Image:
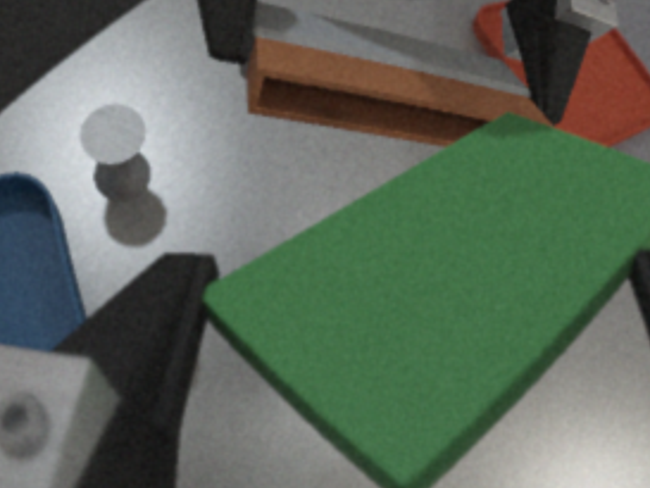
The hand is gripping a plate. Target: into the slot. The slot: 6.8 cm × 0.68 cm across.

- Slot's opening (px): (417,121)
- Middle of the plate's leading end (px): (382,199)
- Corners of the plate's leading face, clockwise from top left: (196,291), (507,111), (506,137), (208,322)
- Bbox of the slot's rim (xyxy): [256, 77, 549, 157]
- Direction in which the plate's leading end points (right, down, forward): [-0.73, -0.33, 0.60]
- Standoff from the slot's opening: 31 mm
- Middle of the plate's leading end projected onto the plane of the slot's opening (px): (348,106)
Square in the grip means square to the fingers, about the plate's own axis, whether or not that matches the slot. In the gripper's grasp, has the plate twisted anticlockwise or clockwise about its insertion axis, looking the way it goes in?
Anticlockwise
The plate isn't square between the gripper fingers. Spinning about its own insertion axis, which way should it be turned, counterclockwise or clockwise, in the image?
clockwise
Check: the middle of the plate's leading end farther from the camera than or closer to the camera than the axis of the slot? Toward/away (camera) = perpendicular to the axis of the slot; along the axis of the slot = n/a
Closer
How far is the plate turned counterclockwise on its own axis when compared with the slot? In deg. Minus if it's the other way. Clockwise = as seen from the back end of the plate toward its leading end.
21
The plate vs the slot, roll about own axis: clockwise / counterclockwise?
Counterclockwise
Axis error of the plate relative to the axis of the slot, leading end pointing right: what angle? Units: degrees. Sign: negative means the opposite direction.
-31
